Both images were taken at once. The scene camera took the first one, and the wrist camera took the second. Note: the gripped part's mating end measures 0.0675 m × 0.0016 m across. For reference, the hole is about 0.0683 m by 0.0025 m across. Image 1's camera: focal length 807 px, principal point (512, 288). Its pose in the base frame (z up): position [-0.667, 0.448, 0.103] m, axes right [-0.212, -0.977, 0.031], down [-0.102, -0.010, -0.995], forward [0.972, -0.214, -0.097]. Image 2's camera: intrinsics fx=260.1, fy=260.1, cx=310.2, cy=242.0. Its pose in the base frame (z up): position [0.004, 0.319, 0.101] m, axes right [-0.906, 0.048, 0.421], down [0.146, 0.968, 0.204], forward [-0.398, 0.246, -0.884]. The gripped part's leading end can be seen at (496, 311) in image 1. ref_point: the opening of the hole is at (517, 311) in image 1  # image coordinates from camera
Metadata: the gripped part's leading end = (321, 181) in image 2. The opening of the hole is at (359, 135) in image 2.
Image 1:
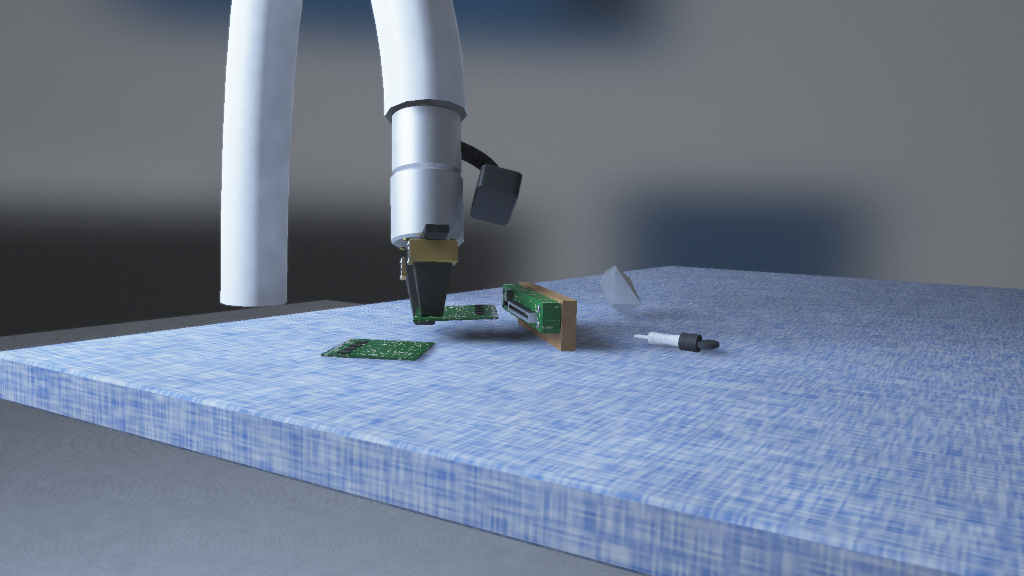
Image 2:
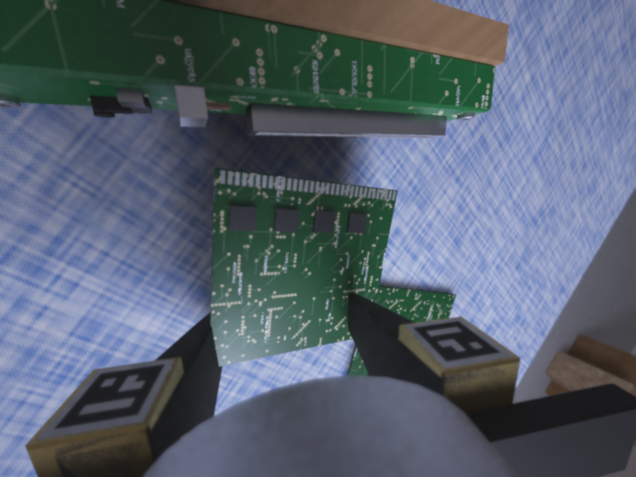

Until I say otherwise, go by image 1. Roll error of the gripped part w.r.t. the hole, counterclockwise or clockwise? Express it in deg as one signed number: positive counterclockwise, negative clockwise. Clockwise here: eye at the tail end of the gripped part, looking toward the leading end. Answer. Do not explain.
-1

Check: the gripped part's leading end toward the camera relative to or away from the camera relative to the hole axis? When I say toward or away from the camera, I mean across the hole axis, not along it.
Away

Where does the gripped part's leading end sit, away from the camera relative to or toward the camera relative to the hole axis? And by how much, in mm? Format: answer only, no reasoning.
Away, 14 mm

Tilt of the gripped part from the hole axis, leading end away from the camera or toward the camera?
Toward

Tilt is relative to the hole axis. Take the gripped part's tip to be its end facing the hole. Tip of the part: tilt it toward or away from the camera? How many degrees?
Away, 9°

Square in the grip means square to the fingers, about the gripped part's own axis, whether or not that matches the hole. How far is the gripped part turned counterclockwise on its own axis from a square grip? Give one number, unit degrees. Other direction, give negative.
-16

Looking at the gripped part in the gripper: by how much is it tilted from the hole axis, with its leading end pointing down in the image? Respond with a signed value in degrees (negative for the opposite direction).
-2
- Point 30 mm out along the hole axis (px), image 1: (480, 311)
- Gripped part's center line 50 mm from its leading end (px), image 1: (434, 313)
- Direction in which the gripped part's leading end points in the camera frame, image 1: [1.00, -0.03, 0.06]
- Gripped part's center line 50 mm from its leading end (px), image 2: (304, 315)
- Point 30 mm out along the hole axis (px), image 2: (359, 223)
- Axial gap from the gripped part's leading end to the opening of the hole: 14 mm
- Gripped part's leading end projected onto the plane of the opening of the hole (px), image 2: (319, 135)
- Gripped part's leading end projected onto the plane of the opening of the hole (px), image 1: (513, 311)

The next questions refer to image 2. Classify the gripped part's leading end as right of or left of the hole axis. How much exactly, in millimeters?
Left, 13 mm

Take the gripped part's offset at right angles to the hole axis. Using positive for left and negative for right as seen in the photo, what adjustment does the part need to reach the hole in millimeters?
-13 mm
